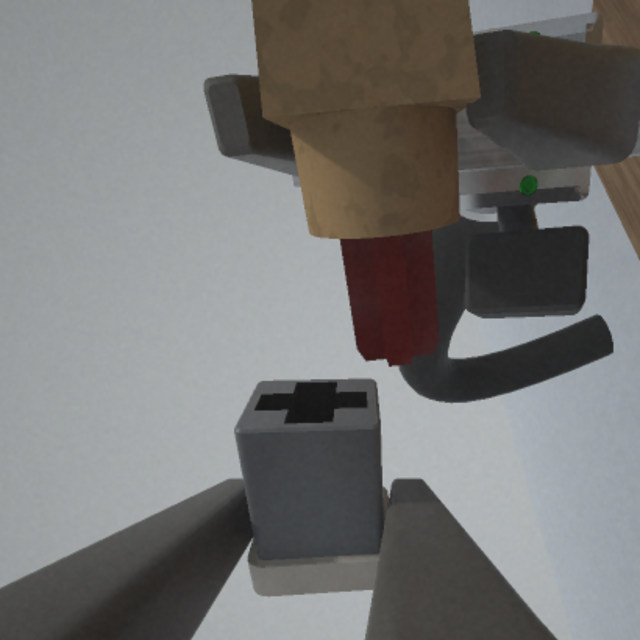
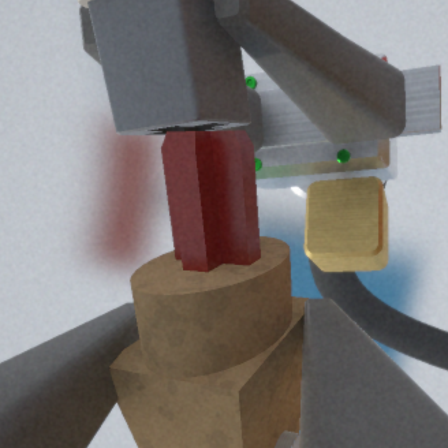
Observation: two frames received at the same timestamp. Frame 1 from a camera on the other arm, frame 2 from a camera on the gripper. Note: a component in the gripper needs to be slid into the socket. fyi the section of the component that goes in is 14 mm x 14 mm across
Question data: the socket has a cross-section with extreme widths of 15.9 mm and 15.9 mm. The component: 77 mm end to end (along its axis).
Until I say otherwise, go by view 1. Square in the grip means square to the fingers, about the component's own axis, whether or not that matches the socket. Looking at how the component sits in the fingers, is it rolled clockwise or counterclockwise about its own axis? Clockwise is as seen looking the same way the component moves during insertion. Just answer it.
counterclockwise
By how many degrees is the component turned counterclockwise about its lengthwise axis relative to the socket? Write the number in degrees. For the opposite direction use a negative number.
-2
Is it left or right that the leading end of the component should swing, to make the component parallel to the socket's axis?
left
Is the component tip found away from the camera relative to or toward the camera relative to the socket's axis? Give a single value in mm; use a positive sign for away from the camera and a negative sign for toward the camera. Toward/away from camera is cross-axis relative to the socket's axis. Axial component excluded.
14.7
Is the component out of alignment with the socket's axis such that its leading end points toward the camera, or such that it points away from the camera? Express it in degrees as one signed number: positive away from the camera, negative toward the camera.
1
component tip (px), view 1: (399, 354)
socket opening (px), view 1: (313, 400)
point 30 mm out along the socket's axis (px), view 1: (289, 162)
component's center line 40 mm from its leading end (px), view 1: (366, 61)
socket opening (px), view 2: (187, 129)
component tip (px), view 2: (205, 131)
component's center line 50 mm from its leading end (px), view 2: (232, 404)
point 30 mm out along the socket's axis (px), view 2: (214, 275)
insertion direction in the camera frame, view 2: [-0.11, -0.96, -0.27]
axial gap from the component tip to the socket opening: 2.4 mm
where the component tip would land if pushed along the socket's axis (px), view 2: (203, 115)
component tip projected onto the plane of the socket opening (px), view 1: (399, 367)
